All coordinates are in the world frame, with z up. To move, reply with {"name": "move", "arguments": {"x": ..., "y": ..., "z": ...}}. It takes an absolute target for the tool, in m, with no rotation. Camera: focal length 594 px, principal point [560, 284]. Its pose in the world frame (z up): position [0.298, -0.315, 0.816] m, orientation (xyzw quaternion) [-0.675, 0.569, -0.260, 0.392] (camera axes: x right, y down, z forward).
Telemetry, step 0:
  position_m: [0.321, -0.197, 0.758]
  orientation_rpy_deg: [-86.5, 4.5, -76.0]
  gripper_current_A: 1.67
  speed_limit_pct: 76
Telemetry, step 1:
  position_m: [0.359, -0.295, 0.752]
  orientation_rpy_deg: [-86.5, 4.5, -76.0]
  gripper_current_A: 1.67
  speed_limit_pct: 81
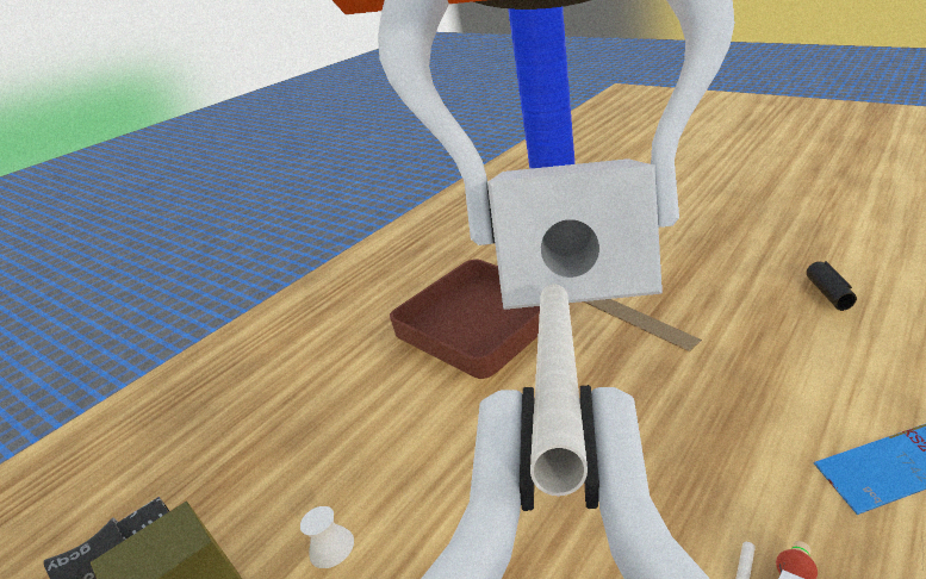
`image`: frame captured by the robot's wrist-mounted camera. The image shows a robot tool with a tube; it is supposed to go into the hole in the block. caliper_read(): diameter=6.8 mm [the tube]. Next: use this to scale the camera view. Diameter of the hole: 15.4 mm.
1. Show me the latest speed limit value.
81%
